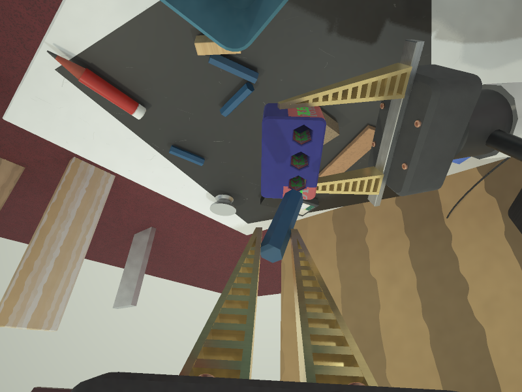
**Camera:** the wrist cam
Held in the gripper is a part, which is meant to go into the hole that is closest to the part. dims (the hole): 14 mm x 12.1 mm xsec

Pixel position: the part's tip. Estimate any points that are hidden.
[294, 197]
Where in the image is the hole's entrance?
[297, 184]
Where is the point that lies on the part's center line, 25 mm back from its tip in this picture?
[284, 219]
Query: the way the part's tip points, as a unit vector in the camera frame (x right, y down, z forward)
[0.31, -0.54, 0.78]
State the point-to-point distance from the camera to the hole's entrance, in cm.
20.0 cm
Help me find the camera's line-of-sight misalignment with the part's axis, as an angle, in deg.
36
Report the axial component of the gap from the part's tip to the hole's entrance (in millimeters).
16.0
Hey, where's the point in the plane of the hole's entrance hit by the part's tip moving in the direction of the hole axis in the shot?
[293, 184]
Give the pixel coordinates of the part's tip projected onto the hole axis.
[298, 197]
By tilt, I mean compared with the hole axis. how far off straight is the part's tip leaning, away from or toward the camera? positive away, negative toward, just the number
+3°
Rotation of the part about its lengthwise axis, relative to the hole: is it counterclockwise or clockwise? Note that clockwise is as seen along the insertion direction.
counterclockwise
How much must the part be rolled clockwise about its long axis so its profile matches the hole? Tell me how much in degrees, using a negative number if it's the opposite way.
12
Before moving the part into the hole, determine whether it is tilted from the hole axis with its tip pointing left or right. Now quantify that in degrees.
15 degrees right
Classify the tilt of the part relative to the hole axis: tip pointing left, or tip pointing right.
right
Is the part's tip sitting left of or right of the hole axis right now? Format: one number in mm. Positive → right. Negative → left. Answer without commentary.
-3.1
